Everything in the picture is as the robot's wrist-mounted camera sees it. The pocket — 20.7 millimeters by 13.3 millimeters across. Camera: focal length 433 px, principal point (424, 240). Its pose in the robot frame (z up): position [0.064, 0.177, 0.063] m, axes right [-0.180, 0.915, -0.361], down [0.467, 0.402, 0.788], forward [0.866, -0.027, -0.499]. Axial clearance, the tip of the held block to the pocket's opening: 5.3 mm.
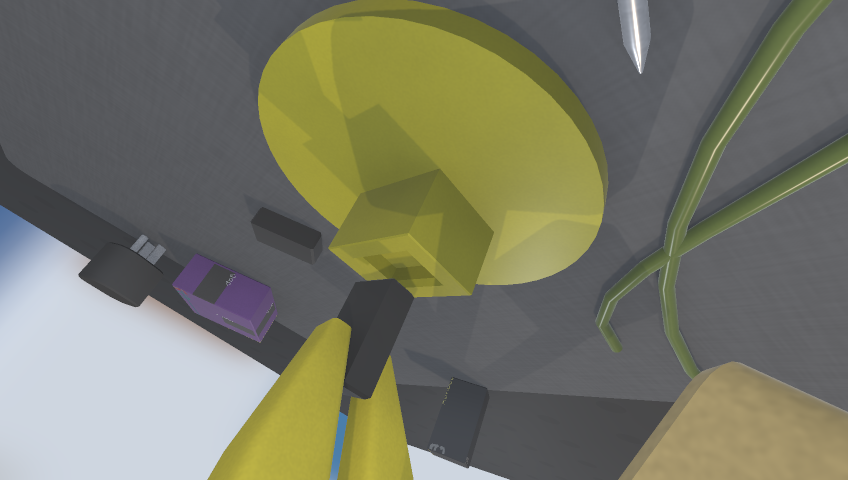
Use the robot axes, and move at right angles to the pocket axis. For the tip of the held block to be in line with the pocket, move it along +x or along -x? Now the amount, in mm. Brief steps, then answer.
Move right ≈ 1.0 mm, along [0.07, 1.00, 0.00]
Move to the far side ≈ -1.4 mm, along [1.00, -0.07, 0.00]
x: 1.0 × 0.07 + -1.4 × 1.0 = -1.3 mm
Answer: 1.3 mm -x

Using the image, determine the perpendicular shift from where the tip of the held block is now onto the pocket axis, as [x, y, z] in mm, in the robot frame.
[-1.3, 1.0, 0.0]

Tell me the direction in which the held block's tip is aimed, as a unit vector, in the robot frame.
[0.00, 0.00, -1.00]

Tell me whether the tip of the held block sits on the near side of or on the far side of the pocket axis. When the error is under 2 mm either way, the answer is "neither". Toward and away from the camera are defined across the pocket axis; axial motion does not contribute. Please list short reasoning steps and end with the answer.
Tip at (385, 287), pocket at (396, 271)
Gap along the axis ≈ 5.3 mm
Pushed straight in, it lands at (392, 271)
Its miss has a component of 2.0 px to the far side
Scale that way ≈ 1.42 px/mm
Offset = 2.0 / 1.42 = 1.4 mm
Answer: neither

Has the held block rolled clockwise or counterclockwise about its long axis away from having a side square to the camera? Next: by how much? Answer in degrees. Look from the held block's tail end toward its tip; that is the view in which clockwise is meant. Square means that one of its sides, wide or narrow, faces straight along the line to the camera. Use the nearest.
34° clockwise

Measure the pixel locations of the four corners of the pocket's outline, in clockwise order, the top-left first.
(359, 261), (406, 255), (435, 282), (388, 285)

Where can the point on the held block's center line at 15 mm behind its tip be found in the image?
(363, 333)

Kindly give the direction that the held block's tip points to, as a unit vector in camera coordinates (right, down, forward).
[0.36, -0.79, 0.50]
